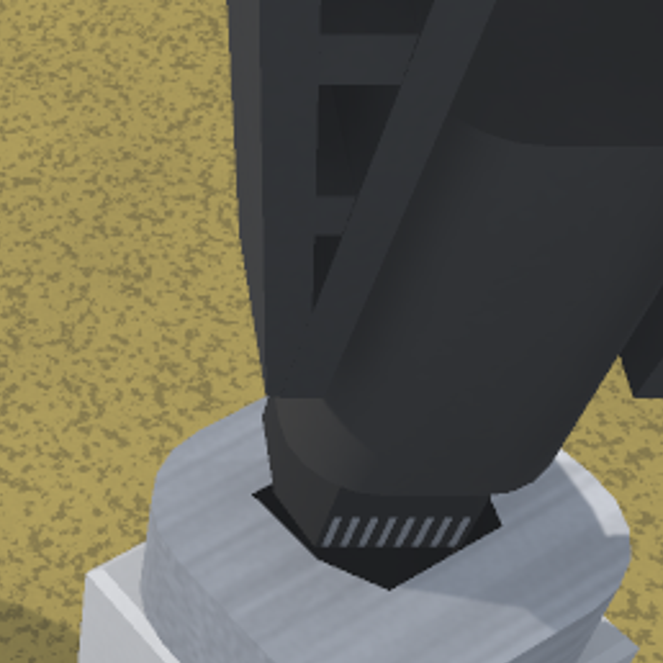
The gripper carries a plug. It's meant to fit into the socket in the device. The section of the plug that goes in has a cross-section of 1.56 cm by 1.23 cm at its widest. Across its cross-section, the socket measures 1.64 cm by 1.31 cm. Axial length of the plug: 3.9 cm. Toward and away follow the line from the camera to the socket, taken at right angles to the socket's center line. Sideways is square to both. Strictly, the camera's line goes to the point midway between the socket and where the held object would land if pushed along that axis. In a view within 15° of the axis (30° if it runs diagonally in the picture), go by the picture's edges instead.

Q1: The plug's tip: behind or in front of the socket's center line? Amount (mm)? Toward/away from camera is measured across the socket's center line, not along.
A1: In front, 1.3 mm

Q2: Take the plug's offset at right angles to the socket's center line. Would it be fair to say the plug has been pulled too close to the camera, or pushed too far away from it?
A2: pulled

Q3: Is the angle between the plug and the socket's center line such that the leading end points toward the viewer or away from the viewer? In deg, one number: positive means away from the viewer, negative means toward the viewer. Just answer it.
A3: 3.3

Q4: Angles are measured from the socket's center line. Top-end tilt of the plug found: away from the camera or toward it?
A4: The top end is tilted 3.3° toward the camera.

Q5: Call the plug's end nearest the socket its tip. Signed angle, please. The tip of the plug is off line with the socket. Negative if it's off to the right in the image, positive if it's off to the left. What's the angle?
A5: 4.6°

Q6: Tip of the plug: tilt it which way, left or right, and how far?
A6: 4.6° to the right

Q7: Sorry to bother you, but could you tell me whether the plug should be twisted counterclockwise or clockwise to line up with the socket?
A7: Counterclockwise

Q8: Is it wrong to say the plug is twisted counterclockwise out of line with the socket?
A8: Yes
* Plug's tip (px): (373, 481)
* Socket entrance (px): (387, 503)
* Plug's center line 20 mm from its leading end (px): (457, 299)
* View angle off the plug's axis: 39.8°
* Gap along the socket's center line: 3.3 mm
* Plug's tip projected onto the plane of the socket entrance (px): (364, 509)
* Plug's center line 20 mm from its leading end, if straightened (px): (436, 281)
